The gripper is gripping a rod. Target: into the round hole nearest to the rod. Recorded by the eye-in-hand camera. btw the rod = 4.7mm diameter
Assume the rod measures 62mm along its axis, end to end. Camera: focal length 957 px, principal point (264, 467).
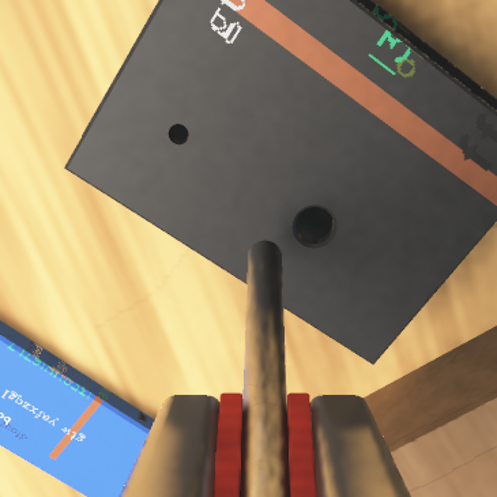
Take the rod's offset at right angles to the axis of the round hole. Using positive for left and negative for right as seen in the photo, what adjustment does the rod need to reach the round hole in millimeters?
-7 mm
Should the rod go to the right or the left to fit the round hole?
It should go to the right.
